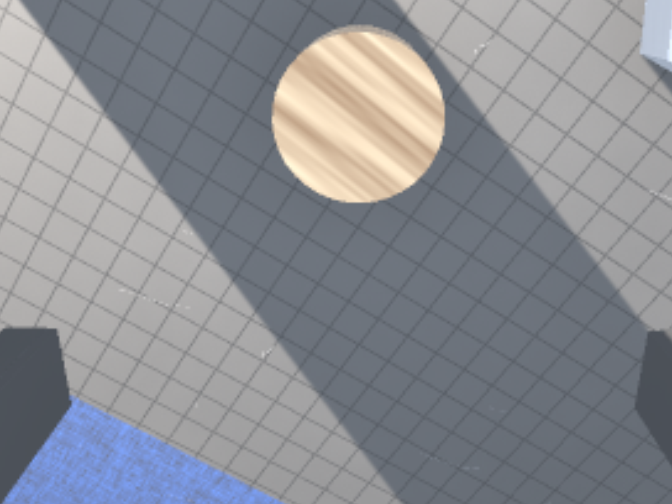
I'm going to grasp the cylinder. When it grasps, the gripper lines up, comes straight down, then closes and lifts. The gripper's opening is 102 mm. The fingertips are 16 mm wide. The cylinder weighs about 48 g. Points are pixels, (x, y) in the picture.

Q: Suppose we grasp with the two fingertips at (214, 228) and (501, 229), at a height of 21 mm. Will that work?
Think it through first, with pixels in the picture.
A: Way in: clear.
Between the pads: nothing. They close 7 mm to the side of it.
Answer: No
